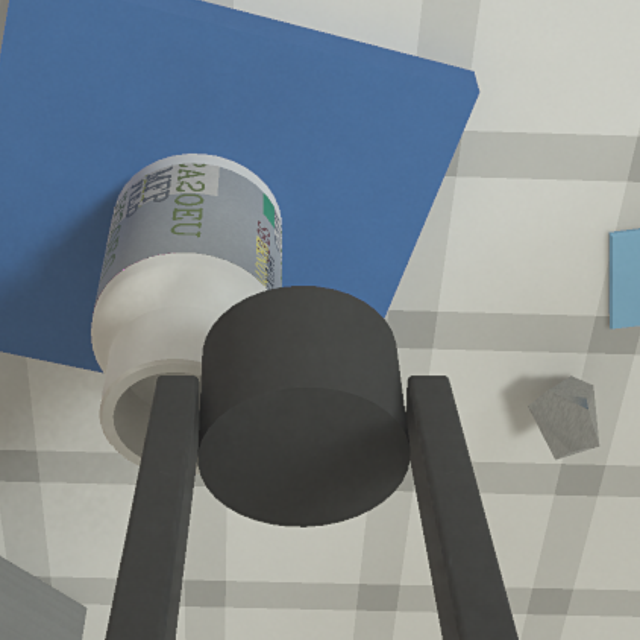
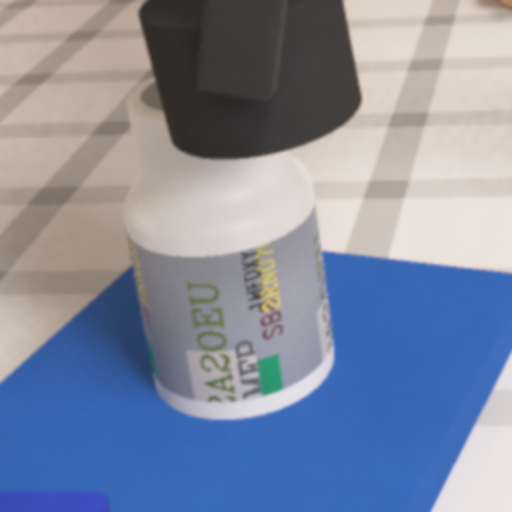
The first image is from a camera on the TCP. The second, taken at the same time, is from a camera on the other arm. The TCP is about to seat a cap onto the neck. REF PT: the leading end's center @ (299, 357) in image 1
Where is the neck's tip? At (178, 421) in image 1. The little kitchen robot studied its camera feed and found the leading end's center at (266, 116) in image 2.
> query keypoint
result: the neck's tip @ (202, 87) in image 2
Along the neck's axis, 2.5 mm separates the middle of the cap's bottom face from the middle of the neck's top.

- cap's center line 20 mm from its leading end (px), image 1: (303, 446)
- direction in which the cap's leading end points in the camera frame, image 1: [-0.02, -0.64, 0.77]
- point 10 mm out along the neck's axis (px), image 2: (194, 38)
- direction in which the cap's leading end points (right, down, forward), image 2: [0.17, 0.92, 0.36]
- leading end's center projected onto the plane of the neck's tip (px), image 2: (268, 129)
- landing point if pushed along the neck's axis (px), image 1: (299, 347)

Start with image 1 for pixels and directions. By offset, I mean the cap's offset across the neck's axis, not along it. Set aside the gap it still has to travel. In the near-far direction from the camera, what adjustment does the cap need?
Move it farther from the camera.

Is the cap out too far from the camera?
No

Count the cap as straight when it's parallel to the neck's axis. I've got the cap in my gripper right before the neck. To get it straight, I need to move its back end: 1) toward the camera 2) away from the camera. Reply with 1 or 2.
1

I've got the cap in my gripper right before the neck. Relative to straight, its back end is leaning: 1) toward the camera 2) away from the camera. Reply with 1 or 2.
2
